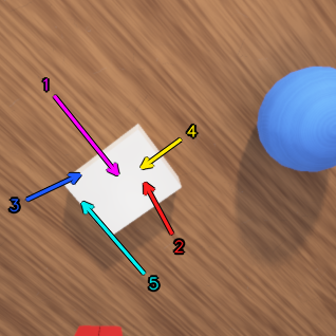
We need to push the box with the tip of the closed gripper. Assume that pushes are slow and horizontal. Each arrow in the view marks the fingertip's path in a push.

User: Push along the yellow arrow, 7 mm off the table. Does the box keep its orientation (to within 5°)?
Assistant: Yes
